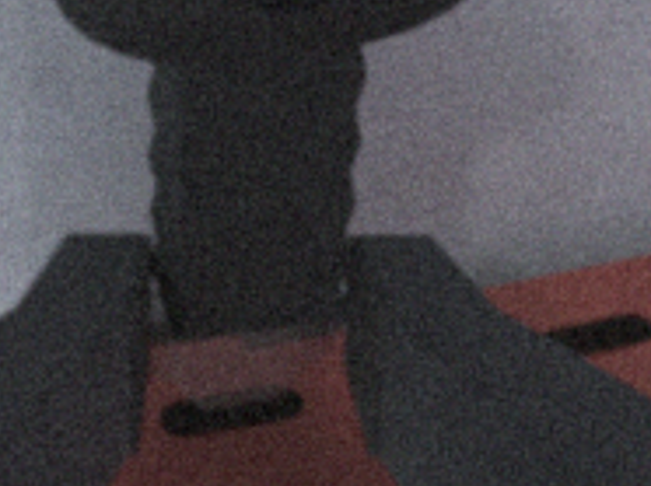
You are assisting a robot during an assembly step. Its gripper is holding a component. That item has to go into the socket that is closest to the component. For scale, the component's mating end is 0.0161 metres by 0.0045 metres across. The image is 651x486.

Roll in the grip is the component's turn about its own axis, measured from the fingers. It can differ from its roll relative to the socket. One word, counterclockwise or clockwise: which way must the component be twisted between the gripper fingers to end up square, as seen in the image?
clockwise
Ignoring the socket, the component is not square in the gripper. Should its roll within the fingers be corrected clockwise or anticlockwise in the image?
Clockwise
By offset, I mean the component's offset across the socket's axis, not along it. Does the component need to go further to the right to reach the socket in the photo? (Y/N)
N
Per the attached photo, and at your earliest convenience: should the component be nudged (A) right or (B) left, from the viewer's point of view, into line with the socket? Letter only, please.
B
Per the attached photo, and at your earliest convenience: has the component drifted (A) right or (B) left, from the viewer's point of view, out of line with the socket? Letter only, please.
A
